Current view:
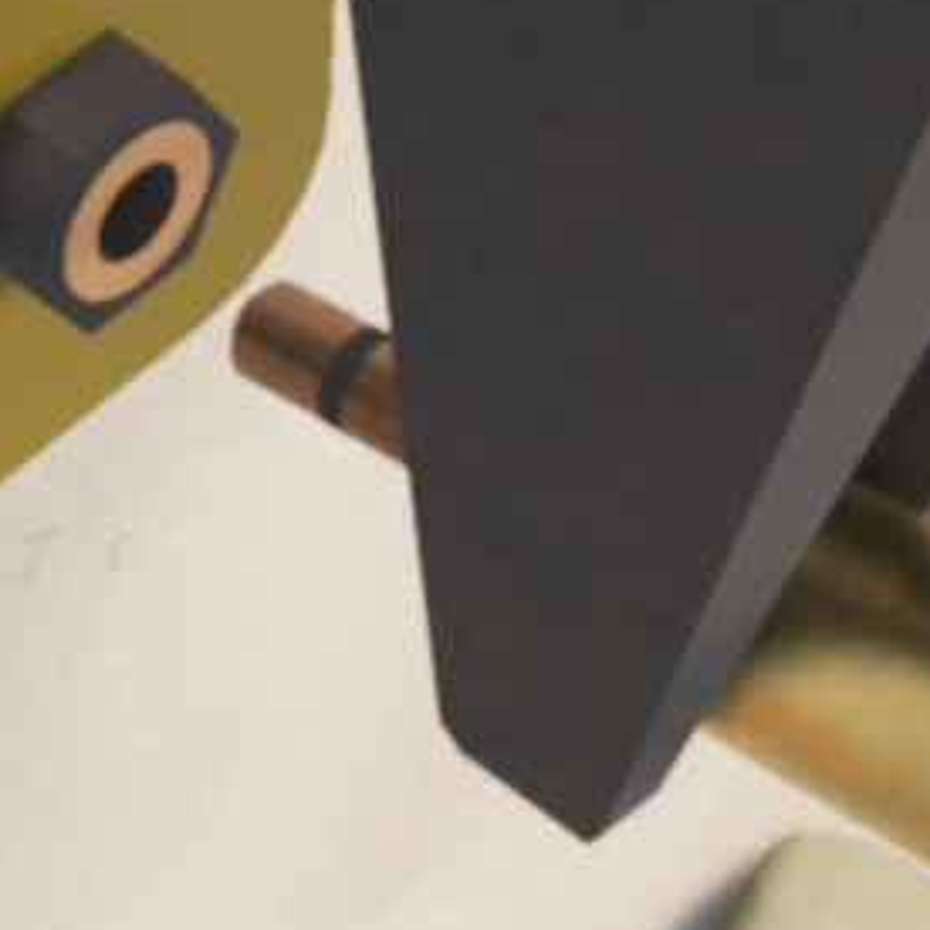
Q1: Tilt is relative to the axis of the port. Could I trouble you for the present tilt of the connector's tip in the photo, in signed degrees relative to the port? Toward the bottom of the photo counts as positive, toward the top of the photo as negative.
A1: +6°
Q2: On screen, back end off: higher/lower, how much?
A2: Higher, 6°
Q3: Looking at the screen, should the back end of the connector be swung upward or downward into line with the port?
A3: downward
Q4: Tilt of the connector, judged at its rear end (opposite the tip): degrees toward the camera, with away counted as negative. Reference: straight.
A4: 4°
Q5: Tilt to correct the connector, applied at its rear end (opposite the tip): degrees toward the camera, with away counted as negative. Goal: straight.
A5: -4°
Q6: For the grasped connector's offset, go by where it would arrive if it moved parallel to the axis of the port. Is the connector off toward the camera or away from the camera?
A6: toward the camera
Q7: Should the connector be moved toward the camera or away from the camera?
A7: away from the camera
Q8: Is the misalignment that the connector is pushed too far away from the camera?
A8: No
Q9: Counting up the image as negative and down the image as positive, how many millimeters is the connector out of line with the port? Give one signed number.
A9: +0.6 mm
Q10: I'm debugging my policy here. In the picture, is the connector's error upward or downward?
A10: Downward
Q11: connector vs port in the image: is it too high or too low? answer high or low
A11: low
